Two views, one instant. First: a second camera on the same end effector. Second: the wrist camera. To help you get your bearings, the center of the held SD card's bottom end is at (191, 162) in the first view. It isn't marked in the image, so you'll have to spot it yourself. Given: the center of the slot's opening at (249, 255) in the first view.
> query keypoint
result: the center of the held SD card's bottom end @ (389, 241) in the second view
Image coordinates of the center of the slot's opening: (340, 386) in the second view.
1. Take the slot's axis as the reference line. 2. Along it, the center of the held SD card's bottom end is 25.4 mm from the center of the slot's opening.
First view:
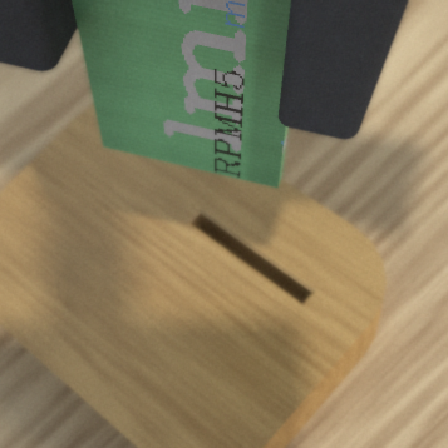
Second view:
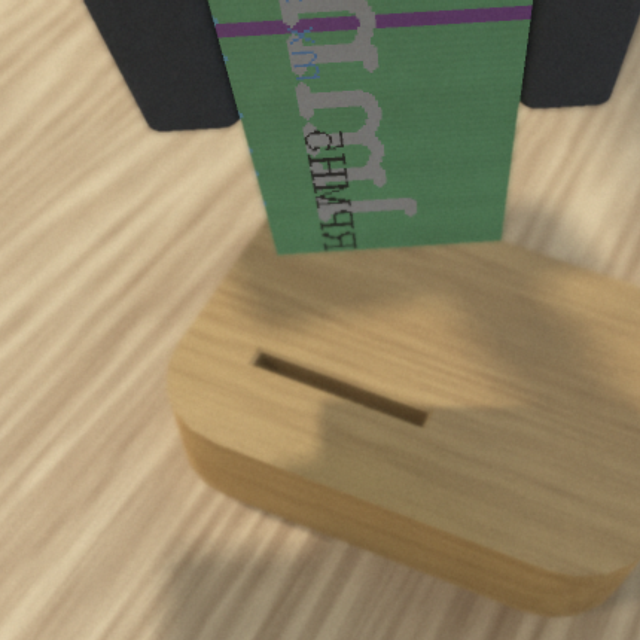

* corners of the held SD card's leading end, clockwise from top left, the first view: (108, 136), (282, 176), (278, 189), (103, 148)
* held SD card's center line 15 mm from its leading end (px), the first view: (186, 70)
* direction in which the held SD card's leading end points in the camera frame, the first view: [0.01, 0.40, 0.91]
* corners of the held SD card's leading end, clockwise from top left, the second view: (277, 240), (499, 226), (501, 242), (277, 256)
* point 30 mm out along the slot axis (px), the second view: (342, 214)
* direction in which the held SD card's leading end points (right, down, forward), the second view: [0.01, 0.40, 0.91]
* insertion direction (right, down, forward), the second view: [-0.09, 0.52, 0.85]
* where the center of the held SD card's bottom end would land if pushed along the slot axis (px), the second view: (378, 380)
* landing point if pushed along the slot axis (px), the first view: (218, 254)

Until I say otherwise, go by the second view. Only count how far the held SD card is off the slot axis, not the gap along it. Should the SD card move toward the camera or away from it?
toward

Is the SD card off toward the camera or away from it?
away

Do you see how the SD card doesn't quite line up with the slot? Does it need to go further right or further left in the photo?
It needs to go further left.

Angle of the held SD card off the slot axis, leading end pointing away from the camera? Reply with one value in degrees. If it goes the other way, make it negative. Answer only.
+8

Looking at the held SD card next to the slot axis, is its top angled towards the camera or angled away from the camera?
towards

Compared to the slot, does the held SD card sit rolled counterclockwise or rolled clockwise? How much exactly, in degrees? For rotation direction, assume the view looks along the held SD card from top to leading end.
25° counterclockwise

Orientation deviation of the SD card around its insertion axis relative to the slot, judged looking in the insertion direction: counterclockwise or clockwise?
counterclockwise

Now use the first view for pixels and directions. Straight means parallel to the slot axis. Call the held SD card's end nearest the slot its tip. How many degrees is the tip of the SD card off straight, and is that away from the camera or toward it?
4°, toward the camera

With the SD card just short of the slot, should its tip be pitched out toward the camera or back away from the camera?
Back away from the camera
